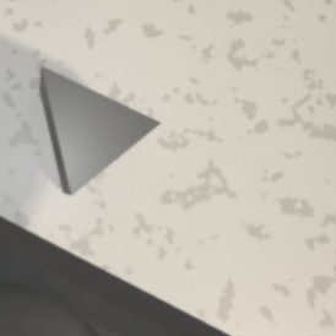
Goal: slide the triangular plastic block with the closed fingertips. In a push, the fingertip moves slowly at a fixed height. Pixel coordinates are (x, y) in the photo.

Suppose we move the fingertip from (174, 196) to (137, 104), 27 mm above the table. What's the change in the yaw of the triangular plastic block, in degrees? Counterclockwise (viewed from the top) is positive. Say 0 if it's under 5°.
51
